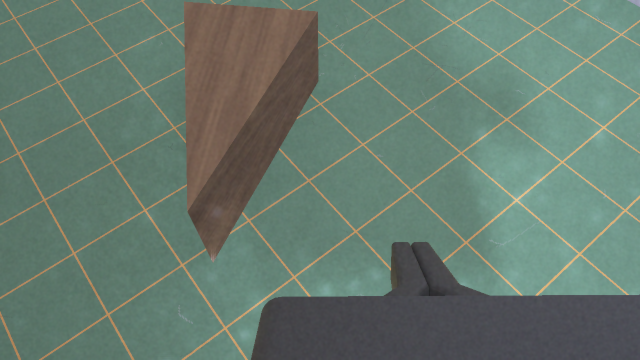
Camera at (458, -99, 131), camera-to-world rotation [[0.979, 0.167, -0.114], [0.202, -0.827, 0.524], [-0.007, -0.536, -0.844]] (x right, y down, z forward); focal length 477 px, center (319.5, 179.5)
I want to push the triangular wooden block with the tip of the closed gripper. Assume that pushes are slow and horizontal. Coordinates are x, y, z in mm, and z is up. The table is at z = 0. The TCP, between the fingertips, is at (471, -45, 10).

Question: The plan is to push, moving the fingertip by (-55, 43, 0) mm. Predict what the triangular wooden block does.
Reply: It slides along with almost no turn.

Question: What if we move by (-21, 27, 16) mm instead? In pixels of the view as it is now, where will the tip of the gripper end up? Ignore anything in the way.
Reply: (351, 134)
